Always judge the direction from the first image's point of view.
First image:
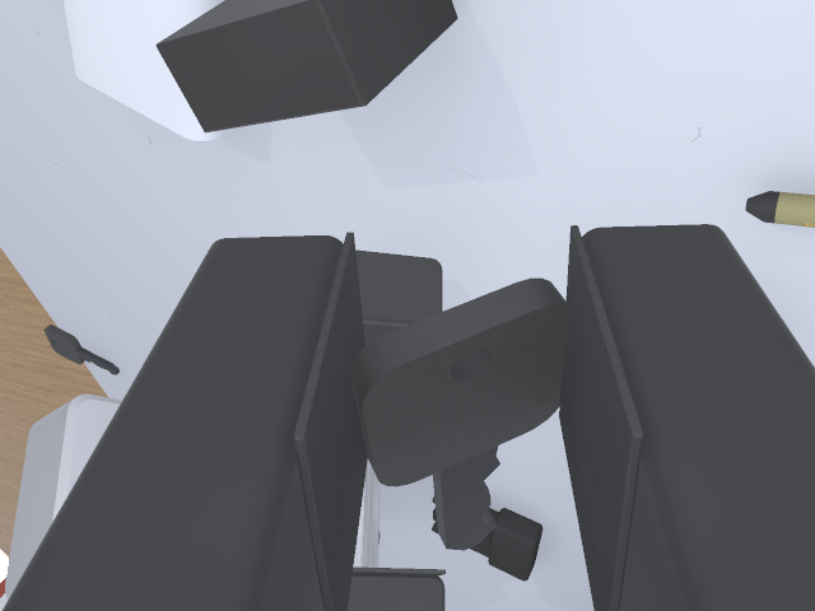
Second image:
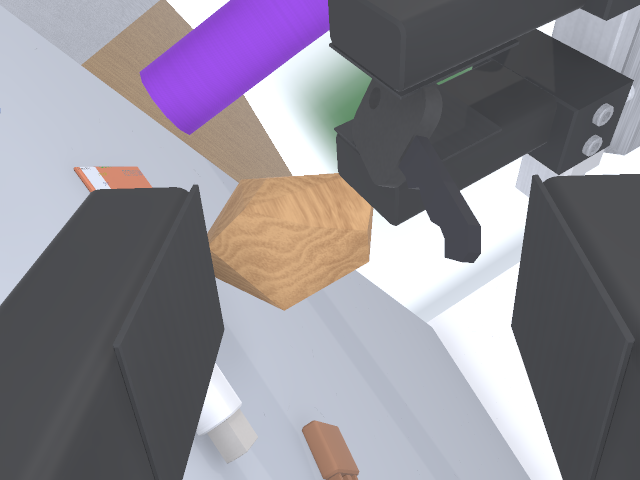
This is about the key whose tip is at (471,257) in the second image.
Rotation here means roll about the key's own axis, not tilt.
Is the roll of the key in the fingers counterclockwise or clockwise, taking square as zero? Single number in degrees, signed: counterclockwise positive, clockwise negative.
26
